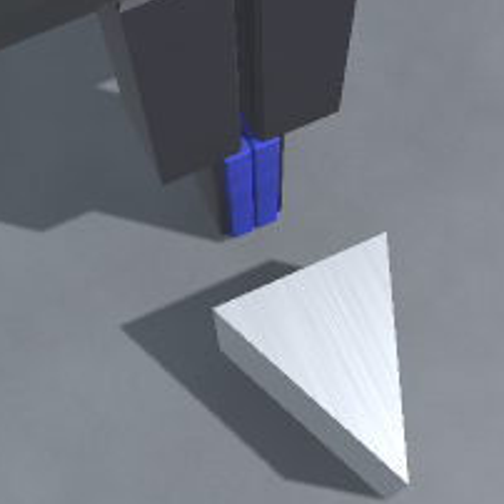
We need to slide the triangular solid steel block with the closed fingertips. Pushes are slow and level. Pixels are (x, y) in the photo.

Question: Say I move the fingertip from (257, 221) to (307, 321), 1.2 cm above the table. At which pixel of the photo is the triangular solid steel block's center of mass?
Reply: (329, 358)

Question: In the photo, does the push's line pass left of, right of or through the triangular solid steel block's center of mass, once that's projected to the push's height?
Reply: Through it

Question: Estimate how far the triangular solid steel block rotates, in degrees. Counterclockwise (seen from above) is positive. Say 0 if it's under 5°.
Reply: 0
